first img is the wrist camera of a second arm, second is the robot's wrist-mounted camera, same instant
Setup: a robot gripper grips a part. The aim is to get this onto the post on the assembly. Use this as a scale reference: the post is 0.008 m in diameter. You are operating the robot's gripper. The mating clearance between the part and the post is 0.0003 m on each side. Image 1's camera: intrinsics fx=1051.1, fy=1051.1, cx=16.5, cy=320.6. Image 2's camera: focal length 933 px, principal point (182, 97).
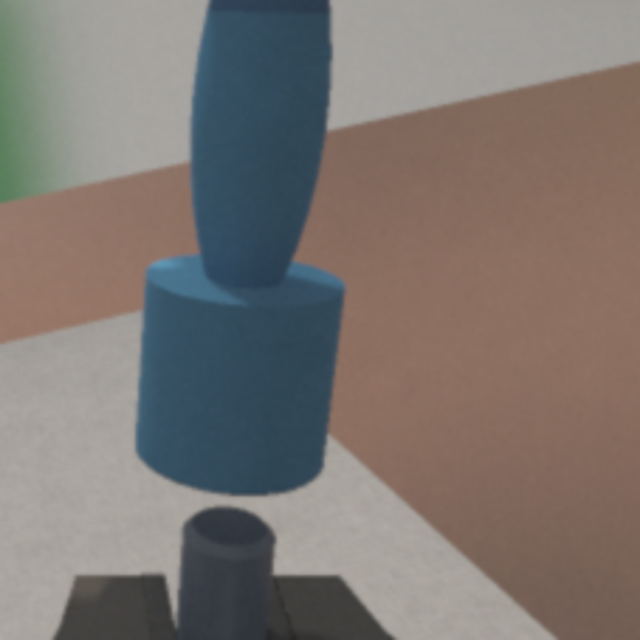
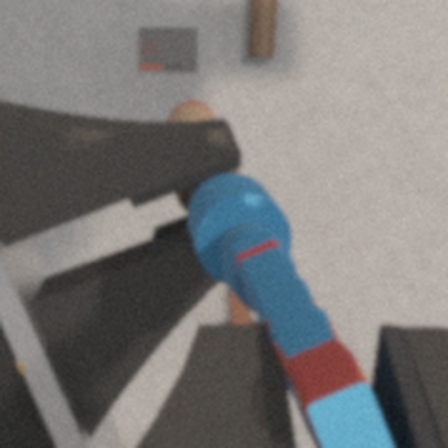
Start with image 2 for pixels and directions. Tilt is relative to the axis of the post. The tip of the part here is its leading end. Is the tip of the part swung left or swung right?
It's swung left.

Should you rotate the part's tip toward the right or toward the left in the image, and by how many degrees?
Toward the right, 3.0°

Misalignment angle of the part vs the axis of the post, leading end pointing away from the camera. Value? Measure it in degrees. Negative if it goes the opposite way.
-1.0
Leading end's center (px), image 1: (227, 454)
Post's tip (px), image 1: (229, 525)
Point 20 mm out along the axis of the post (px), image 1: (247, 308)
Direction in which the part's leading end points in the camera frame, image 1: [-0.02, 0.95, 0.31]
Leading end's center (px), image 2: (231, 215)
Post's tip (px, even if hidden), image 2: (215, 214)
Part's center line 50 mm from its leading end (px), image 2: (283, 315)
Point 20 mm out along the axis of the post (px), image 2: (223, 244)
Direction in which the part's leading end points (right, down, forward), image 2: [-0.09, -0.13, 0.99]
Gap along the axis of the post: 0.005 m
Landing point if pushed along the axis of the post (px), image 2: (228, 208)
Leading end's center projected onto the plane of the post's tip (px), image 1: (223, 509)

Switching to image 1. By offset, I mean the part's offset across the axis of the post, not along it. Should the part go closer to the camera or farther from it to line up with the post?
Closer

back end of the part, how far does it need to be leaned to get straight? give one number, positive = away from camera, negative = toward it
-3.1°

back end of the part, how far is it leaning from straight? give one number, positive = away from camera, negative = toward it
+3.1°
